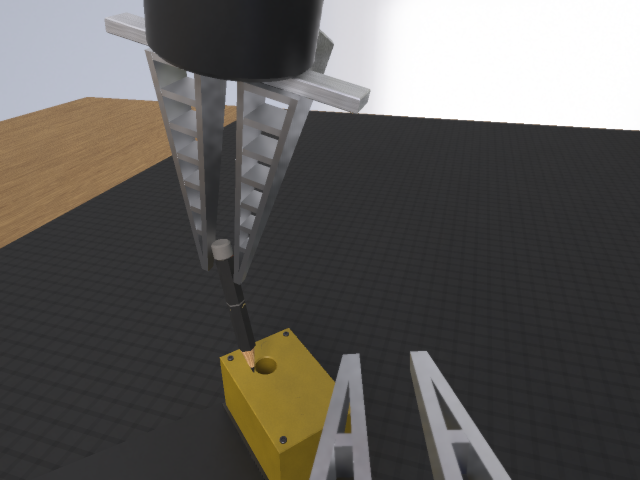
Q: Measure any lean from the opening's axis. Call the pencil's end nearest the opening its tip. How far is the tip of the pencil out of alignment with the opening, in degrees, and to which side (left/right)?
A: 8 degrees, right
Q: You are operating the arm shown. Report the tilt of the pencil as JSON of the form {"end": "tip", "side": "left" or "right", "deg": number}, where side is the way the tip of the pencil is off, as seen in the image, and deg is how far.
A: {"end": "tip", "side": "right", "deg": 8}
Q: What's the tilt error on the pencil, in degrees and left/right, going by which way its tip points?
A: 8° right
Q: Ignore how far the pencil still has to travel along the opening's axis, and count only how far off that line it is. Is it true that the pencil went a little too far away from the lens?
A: No
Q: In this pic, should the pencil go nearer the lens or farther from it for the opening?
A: Farther
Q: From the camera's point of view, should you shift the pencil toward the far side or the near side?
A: The far side
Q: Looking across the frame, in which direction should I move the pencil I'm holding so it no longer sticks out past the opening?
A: To the right.
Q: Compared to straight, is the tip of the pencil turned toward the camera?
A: Yes
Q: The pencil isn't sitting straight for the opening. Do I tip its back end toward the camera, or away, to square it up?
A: Toward
